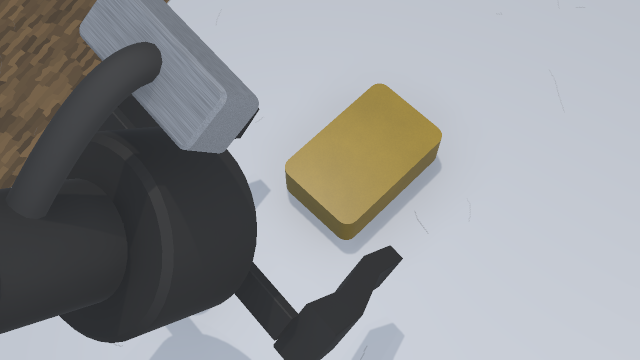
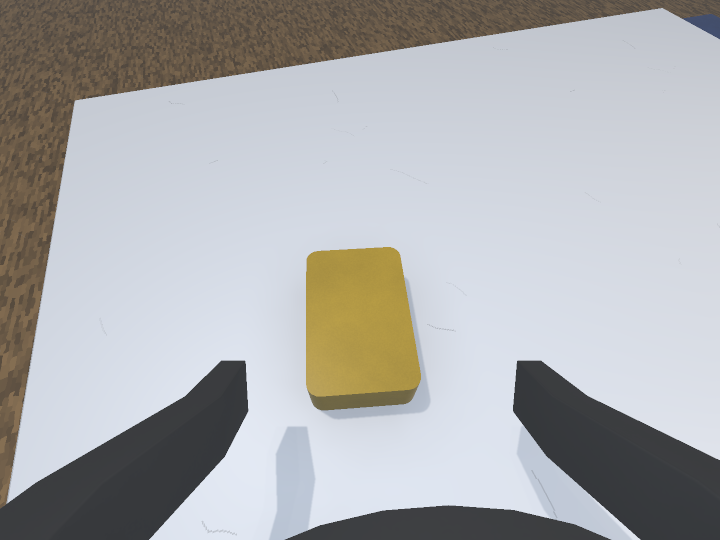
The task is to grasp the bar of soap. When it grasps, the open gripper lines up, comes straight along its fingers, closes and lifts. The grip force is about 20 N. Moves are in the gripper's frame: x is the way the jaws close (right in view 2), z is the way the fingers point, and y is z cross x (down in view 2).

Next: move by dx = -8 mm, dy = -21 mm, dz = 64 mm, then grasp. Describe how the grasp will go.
It's held firmly, and lifts cleanly.
